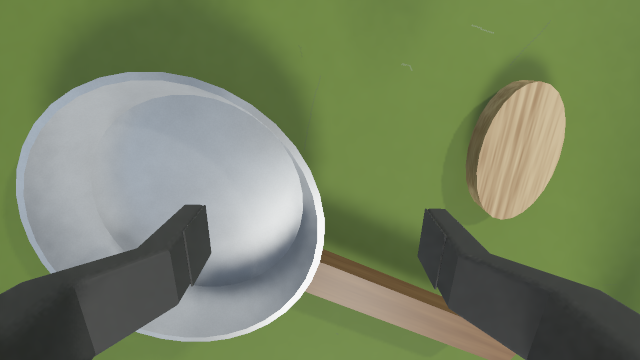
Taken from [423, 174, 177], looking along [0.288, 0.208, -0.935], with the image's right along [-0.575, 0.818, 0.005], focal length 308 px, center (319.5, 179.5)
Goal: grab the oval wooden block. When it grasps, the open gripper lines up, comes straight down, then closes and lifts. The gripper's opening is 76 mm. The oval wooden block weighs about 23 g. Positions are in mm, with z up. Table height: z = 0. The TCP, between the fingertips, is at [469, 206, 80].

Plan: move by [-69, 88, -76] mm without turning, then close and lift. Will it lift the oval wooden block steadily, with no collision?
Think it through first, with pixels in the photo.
Open fingertips: [442, 154] and [571, 156]
Their height above the table: 4 mm
Way in: clear.
The fingers overlap it by 10 mm from their tips.
Width at the pads: 44 mm
Once gripped, the pads press on it head-on.
Weight: about 23 g
Center of mass: [512, 152], 2 mm horizontally from the middle of where it's gripped
The pads can hold that.
Answer: Yes

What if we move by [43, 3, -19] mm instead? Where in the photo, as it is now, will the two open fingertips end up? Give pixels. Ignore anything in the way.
[184, 279] and [351, 282]

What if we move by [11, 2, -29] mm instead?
[221, 217] and [387, 220]

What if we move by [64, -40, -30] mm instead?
[92, 251] and [250, 253]

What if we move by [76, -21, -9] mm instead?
[91, 317] and [264, 320]

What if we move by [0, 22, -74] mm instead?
[282, 185] and [409, 187]

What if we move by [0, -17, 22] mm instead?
[127, 238] and [399, 243]

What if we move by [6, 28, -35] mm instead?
[277, 230] and [433, 233]

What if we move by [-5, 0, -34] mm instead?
[238, 184] and [404, 187]
